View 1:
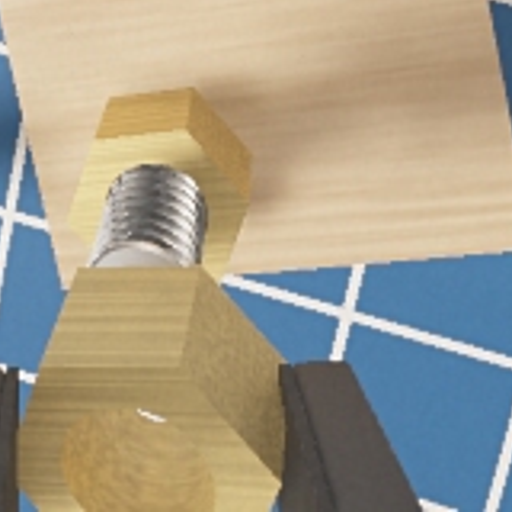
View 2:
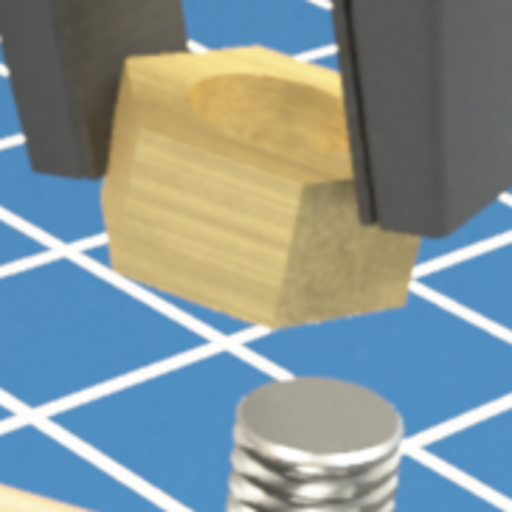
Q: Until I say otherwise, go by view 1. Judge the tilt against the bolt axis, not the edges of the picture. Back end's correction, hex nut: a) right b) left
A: a
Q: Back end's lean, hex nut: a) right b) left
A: b
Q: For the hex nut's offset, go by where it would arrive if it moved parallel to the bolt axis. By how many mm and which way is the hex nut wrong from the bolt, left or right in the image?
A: 5.6 mm right
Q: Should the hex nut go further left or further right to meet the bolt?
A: left
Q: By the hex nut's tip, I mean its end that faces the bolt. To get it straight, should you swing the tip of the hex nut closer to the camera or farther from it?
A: farther
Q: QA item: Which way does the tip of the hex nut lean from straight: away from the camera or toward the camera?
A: The tip leans 5° toward the camera.
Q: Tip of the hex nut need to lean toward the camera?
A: No
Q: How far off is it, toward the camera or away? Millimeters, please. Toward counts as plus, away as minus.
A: +8.0 mm
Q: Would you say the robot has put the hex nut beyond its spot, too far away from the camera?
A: No
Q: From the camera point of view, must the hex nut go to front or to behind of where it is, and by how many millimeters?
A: To behind, 8.0 mm
